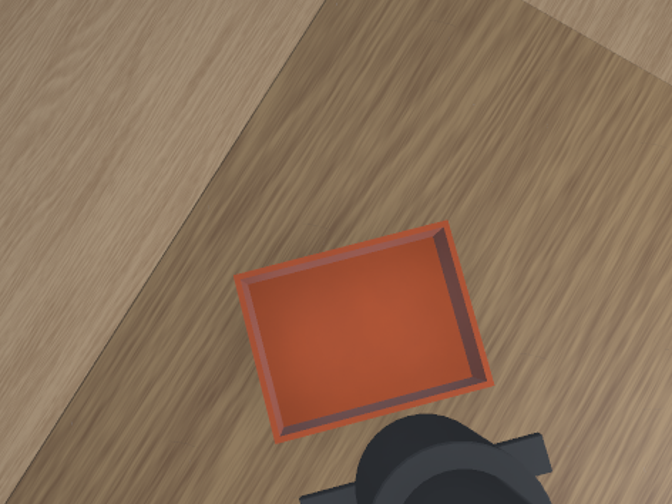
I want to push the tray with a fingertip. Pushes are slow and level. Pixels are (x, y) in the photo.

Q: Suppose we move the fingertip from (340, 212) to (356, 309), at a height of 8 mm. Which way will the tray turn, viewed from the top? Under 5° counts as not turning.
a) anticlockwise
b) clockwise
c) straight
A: c
